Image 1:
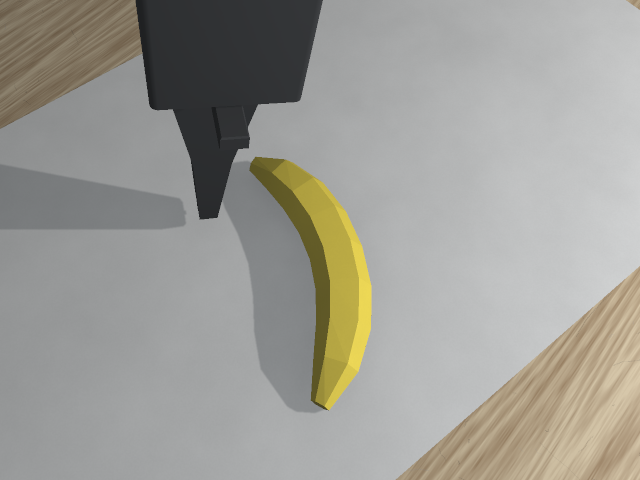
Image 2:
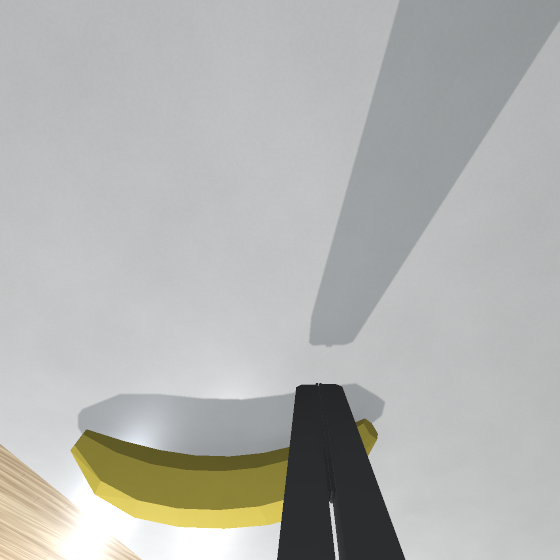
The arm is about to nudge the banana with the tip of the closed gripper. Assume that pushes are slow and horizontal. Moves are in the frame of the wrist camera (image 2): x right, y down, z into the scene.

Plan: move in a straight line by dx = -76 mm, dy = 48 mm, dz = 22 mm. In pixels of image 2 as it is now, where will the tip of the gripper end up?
(147, 475)

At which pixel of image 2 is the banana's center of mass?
(225, 479)

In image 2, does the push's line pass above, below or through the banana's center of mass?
Above it

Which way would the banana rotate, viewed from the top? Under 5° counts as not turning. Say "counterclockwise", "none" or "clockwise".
counterclockwise
